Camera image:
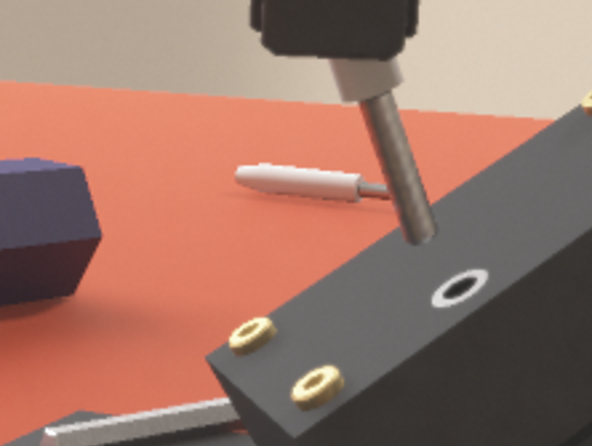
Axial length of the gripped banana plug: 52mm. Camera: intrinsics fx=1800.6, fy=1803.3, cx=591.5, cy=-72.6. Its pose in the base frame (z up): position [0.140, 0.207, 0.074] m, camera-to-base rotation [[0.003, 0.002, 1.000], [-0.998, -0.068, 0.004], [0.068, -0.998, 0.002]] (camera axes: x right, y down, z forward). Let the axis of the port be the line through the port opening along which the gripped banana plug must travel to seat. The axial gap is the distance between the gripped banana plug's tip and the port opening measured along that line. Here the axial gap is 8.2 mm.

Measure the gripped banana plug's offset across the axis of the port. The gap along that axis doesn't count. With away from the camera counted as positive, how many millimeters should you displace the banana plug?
2 mm
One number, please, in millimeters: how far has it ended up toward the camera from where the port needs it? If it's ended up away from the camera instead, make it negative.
+2 mm
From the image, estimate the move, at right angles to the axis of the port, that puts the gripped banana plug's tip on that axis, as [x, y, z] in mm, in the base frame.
[2.4, -0.3, 0.9]
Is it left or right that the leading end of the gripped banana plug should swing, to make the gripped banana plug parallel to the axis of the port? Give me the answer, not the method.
right
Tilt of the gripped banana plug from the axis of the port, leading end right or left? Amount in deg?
left, 9°
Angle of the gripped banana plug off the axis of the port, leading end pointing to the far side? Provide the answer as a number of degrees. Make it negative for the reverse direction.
-5
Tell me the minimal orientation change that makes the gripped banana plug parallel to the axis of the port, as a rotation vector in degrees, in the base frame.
[-8, -7, 2]
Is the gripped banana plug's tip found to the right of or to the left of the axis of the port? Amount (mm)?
left, 1 mm
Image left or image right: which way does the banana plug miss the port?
Image left
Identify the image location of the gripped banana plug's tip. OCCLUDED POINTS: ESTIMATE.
(423, 240)
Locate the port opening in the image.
(459, 288)
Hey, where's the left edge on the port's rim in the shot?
(442, 297)
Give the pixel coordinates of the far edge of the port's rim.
(456, 281)
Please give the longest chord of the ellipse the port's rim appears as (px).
39 px
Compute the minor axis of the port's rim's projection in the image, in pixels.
15 px
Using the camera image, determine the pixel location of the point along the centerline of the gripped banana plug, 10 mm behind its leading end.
(395, 157)
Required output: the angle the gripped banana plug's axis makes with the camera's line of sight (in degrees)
75°
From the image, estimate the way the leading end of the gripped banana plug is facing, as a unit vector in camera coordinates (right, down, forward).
[0.30, 0.94, 0.13]
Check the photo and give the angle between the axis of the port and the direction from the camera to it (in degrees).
68°
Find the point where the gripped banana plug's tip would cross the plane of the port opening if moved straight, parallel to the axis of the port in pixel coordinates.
(455, 299)
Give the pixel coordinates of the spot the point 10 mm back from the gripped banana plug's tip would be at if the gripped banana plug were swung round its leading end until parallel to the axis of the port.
(383, 165)
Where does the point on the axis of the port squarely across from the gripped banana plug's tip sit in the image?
(428, 228)
